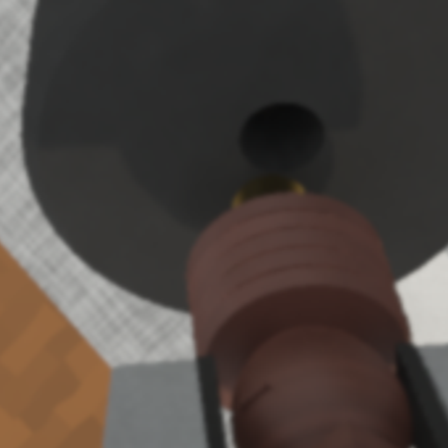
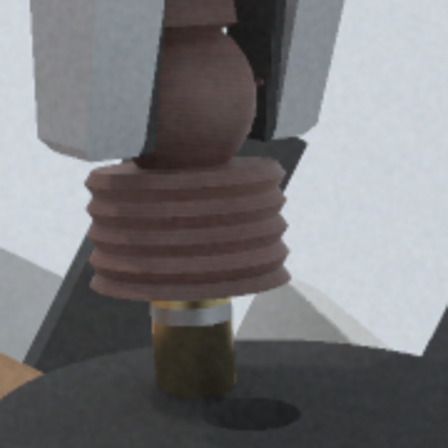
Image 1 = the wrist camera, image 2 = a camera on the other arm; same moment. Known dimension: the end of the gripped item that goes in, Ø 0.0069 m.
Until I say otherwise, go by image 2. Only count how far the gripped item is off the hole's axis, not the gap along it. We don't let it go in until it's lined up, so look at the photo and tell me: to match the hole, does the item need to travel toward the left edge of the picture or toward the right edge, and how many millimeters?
Toward the right edge, 4.3 mm
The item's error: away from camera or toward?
Away from the camera.
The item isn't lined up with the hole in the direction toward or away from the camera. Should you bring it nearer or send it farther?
Nearer
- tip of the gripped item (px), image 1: (269, 202)
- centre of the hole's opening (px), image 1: (281, 138)
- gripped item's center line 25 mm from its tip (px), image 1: (320, 424)
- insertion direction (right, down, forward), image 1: [-0.03, -0.45, 0.89]
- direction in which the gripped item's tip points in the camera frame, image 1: [-0.03, -0.45, 0.89]
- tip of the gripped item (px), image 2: (195, 385)
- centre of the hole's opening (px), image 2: (250, 413)
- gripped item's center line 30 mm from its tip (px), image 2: (175, 38)
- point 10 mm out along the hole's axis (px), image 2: (243, 290)
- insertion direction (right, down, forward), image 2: [0.06, 1.00, 0.03]
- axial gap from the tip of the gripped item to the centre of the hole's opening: 0.7 mm
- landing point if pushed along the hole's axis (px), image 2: (196, 393)
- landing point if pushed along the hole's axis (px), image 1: (268, 197)
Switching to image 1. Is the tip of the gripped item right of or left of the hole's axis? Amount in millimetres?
left, 2.5 mm
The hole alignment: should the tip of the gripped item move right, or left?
right
